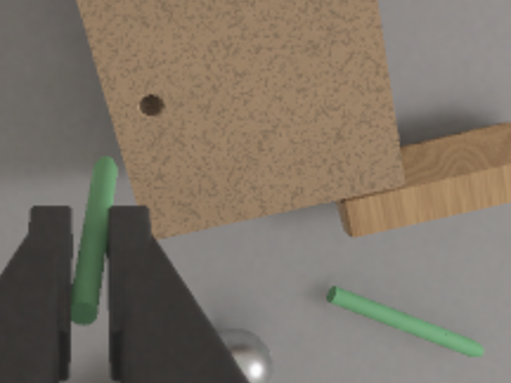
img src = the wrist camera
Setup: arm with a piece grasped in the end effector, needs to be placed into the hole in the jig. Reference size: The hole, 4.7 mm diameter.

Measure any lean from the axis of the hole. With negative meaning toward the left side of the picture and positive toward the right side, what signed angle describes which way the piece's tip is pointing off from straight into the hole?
+5°

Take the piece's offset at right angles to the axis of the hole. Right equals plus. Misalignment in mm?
-9.3 mm
